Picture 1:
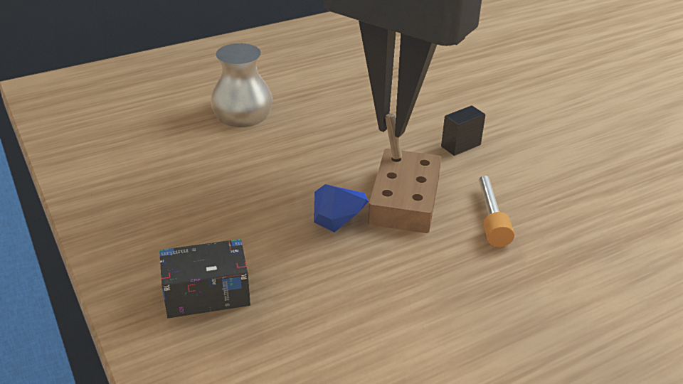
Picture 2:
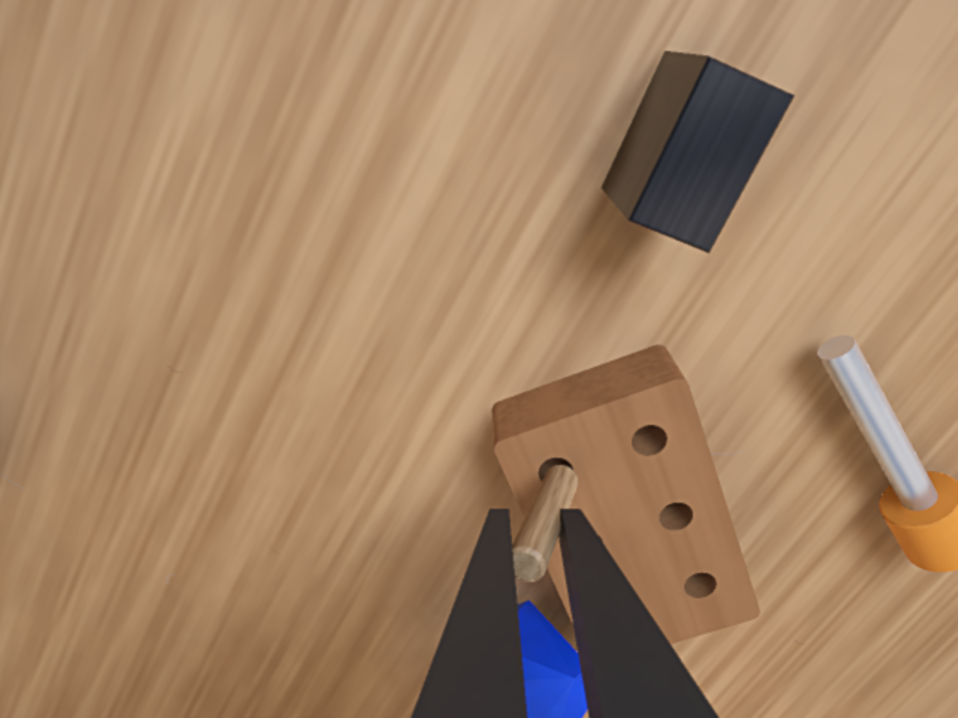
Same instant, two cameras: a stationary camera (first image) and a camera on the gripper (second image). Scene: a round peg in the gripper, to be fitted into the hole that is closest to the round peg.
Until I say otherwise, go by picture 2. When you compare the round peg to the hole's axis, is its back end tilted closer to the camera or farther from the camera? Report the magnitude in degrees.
8.6 degrees closer

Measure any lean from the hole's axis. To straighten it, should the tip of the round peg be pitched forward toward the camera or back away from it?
The tip should be pitched forward toward the camera.
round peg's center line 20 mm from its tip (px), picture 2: (544, 519)
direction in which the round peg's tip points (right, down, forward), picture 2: [0.29, -0.31, 0.90]
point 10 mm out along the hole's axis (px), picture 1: (396, 149)
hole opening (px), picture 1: (396, 158)
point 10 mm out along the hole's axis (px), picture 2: (560, 495)

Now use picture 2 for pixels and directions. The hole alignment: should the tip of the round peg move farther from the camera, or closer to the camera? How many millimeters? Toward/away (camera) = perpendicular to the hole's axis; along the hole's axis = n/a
0.7 mm closer

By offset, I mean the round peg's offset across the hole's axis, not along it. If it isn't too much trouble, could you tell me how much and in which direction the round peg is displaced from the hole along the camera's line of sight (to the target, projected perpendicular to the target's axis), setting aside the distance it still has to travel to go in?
0.7 mm away from the camera

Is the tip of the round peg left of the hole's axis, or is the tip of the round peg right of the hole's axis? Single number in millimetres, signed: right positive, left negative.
1.2

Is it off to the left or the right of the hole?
right
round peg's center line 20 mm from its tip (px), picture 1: (393, 135)

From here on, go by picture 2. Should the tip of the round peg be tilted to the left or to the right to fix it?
The tip should be tilted to the left.

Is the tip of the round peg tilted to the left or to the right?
The tip is tilted to the right.
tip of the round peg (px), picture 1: (397, 157)
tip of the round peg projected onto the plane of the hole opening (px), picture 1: (397, 159)
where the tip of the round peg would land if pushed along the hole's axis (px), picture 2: (561, 473)
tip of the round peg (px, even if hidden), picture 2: (562, 478)
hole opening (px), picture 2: (555, 472)

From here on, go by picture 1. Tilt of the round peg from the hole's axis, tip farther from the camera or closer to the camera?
closer
